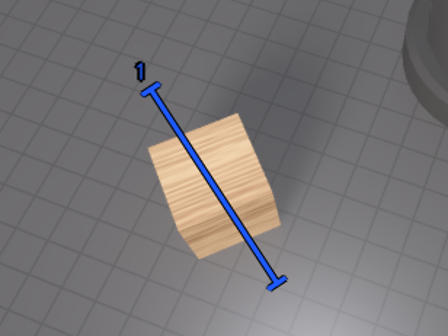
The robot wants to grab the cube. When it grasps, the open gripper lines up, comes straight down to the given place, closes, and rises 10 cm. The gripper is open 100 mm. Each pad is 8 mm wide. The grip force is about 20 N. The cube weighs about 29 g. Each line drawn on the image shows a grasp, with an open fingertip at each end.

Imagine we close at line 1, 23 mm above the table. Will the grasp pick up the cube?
Yes
